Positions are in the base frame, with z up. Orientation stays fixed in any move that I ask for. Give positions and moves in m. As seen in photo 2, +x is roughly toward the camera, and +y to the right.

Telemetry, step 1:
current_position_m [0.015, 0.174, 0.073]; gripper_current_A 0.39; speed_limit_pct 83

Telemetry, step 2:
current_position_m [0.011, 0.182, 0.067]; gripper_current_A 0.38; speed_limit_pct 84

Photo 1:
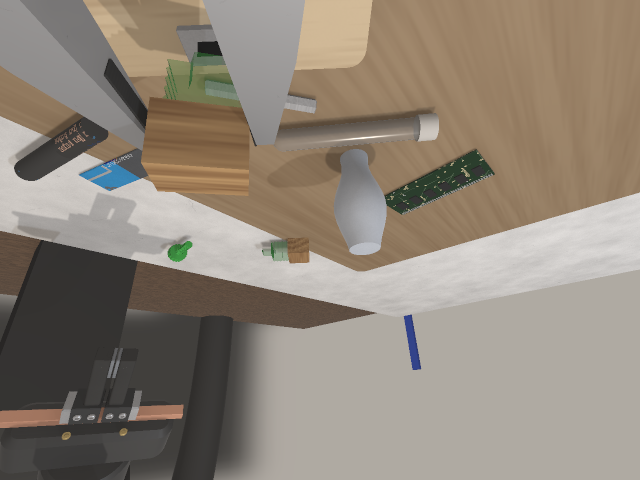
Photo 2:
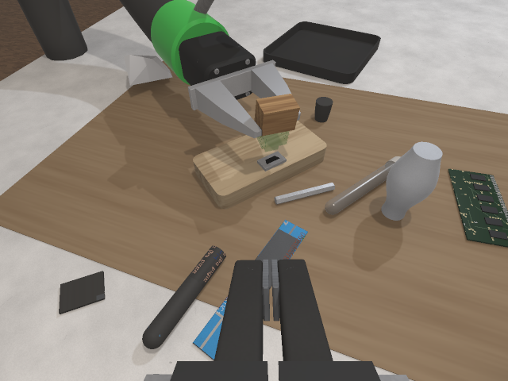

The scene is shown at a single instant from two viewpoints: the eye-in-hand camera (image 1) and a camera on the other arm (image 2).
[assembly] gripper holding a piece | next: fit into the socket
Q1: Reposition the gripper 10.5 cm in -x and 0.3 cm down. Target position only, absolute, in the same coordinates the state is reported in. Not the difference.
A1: [-0.094, 0.182, 0.064]
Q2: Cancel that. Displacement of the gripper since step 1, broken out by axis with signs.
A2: [-0.004, 0.008, -0.006]
